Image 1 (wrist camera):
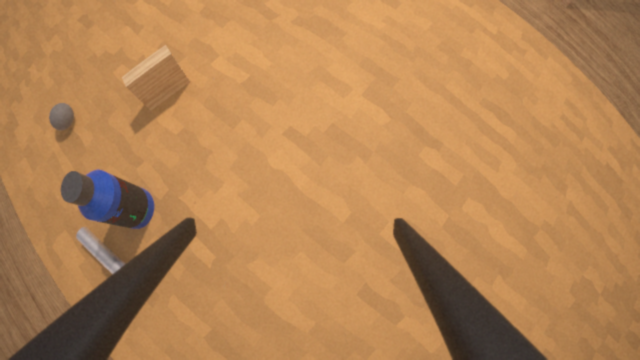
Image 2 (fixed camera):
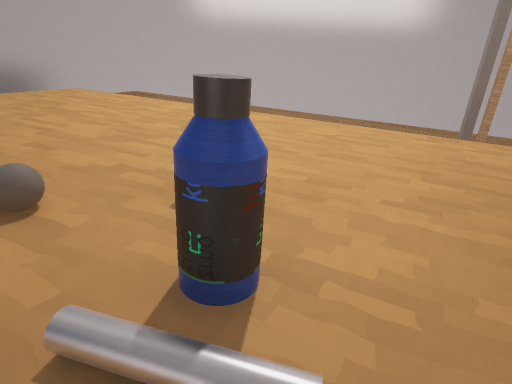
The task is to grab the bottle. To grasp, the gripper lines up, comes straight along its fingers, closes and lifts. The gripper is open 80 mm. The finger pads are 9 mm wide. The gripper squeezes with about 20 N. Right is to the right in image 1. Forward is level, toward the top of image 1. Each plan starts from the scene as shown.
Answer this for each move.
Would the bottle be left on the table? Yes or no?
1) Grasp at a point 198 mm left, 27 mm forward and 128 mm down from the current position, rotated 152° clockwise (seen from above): No
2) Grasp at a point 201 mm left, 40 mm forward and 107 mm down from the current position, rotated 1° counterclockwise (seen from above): No
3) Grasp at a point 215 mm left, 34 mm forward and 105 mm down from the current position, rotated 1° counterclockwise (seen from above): No
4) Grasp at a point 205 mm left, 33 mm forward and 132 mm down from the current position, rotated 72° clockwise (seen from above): No
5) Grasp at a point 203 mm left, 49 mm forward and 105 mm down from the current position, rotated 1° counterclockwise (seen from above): No
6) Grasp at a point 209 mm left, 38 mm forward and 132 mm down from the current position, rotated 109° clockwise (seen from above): No
